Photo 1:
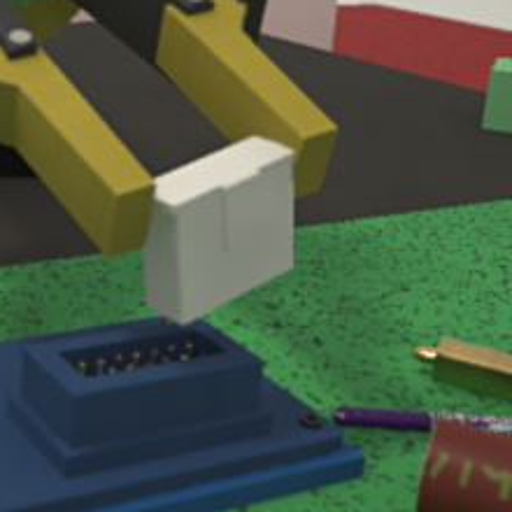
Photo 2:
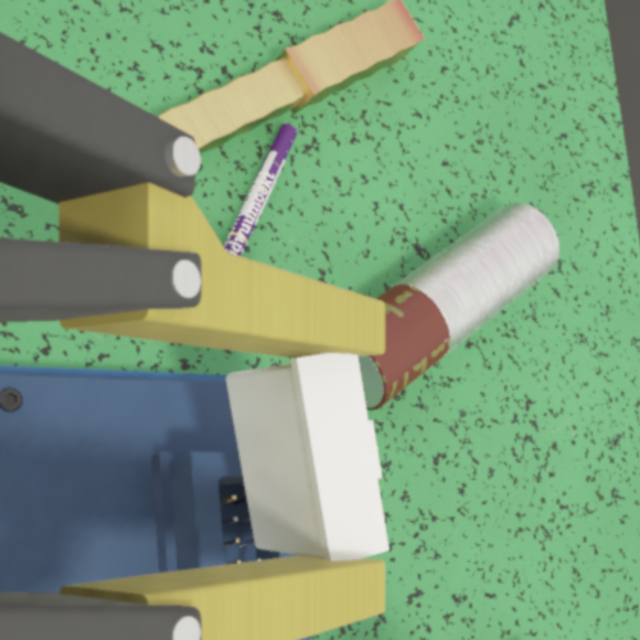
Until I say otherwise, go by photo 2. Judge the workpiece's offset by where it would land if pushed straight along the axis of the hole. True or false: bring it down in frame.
True
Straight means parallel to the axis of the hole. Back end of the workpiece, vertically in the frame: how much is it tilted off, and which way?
11°, down
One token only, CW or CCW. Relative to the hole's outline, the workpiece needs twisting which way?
CW
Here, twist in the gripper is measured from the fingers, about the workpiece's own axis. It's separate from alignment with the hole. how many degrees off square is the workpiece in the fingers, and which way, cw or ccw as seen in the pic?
11° ccw
